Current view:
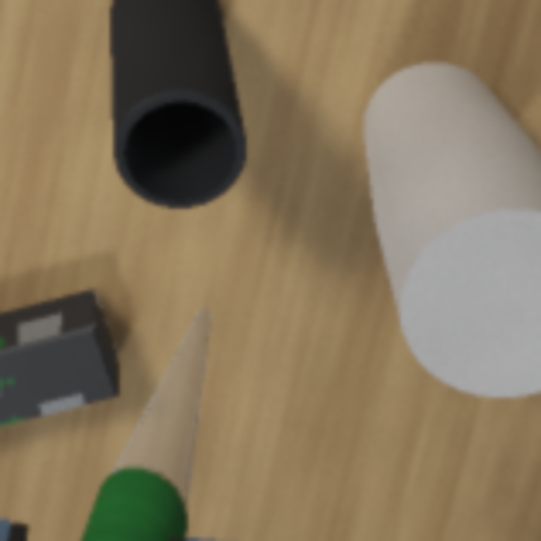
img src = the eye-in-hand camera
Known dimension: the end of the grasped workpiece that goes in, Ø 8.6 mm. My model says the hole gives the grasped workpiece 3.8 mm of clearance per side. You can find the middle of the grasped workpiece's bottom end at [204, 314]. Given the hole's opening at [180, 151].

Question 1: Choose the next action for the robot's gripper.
Swing the grasped workpiece's tail end 15° right and 8° to the far side, pivoting on its leading end. Shift the grasped workpiece 4.4 mm to the near side. Then push it straight in.
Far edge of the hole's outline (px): [185, 201]
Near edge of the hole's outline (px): [174, 101]
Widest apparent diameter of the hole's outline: 113 px
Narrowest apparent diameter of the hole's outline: 99 px

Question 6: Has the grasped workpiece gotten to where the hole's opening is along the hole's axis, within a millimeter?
No
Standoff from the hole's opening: 26.4 mm
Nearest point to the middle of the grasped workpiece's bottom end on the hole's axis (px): [194, 284]
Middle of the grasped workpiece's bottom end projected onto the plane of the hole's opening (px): [189, 178]
